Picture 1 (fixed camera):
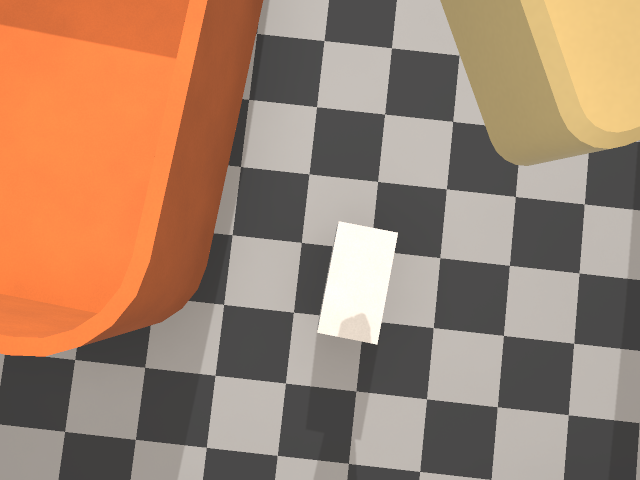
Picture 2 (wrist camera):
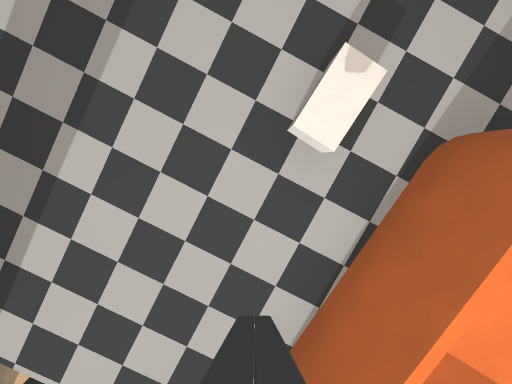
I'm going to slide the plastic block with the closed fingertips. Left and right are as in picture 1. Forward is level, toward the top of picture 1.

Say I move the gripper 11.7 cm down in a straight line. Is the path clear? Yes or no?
No
